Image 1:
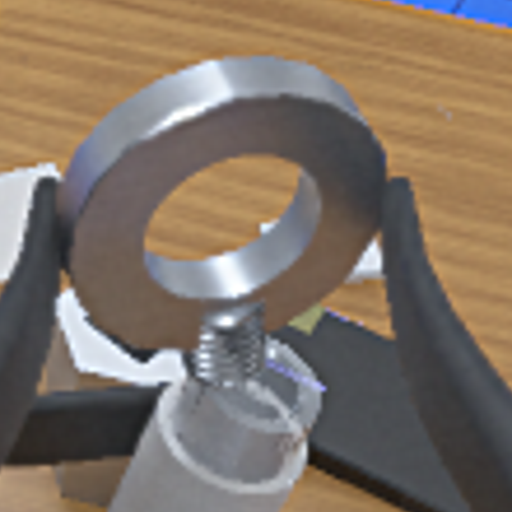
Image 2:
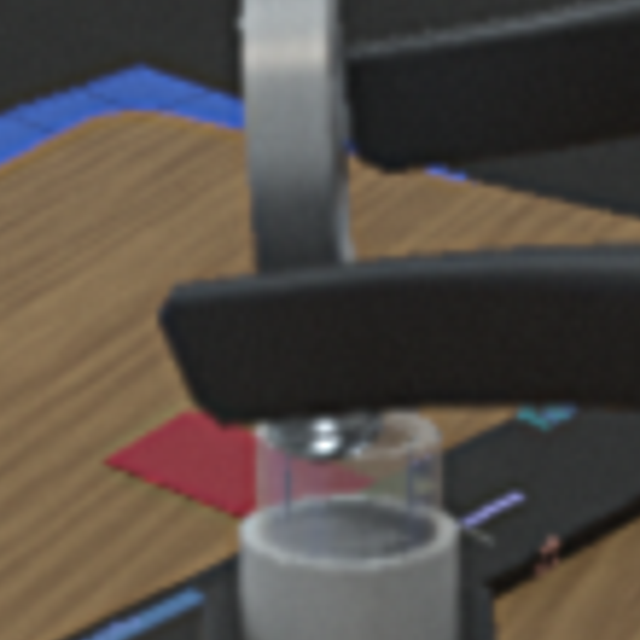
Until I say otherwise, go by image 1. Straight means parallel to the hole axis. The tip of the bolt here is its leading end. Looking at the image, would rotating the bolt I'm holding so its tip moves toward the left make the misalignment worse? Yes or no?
No
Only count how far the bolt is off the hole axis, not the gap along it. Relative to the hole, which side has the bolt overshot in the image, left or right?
Left
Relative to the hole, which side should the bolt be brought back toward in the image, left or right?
Right
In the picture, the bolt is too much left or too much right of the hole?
Too much left
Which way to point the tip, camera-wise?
Toward the camera.
